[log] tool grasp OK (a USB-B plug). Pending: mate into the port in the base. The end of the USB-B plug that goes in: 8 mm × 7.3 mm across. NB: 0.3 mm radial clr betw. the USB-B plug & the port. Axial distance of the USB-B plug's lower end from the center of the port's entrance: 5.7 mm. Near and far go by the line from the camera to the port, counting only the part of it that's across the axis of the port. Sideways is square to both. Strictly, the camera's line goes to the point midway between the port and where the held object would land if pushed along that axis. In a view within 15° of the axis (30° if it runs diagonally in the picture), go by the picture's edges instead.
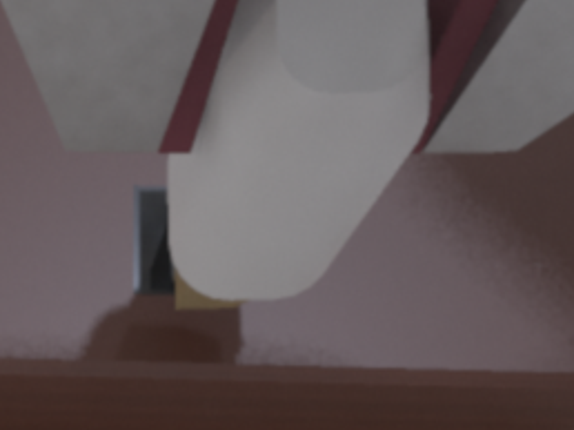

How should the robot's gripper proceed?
Tilt the USB-B plug's rear end 9° further from the camera, pivoting on its lower end. Twist it 2° clockwise, as seen from its rear end. Move the USB-B plug 3.0 mm to the left and 3.4 mm further from the camera. Then push it straight in.
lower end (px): (222, 257)
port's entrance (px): (188, 241)
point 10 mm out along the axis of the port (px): (212, 179)
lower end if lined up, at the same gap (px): (201, 206)
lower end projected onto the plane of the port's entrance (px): (207, 290)
